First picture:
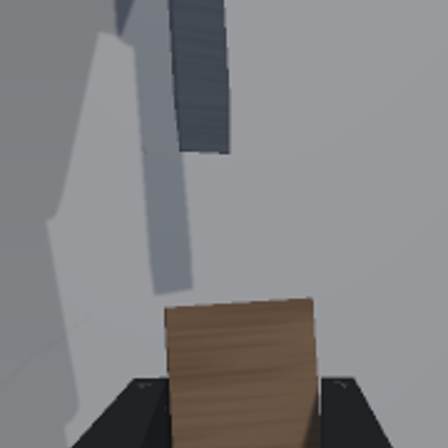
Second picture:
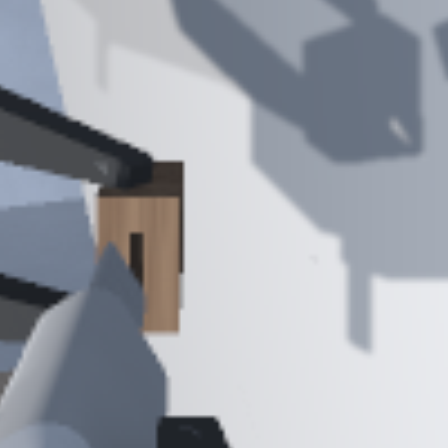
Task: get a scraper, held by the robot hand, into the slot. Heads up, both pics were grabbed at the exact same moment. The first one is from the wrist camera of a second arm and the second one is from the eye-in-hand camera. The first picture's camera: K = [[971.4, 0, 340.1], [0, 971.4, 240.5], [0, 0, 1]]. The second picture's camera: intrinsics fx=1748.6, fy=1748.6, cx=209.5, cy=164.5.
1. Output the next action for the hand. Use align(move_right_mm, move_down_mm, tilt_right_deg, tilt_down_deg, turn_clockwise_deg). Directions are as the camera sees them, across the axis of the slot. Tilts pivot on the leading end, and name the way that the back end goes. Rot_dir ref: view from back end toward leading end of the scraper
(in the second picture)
align(0.7, 3.5, 0, 0, 32)
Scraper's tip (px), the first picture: [205, 152]
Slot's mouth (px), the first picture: [236, 302]
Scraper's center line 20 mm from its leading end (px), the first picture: [198, 32]
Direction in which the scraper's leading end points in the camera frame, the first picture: [0.07, 1.00, -0.06]
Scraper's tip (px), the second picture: [126, 268]
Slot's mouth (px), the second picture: [137, 265]
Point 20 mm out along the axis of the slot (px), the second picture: [132, 285]
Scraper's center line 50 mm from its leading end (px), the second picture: [110, 330]
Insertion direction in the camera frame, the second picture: [-0.01, -0.10, 1.00]
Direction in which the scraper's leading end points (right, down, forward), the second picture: [-0.01, -0.10, 1.00]
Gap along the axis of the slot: 24.9 mm
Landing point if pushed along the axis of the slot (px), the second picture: [132, 245]
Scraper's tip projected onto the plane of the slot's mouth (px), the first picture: [214, 304]
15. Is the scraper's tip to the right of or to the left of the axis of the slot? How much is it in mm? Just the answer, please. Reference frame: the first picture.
Left, 3.5 mm
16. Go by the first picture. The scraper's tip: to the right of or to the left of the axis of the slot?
Left
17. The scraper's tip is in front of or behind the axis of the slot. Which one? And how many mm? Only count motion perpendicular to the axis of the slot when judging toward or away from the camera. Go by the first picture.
In front, 1.0 mm
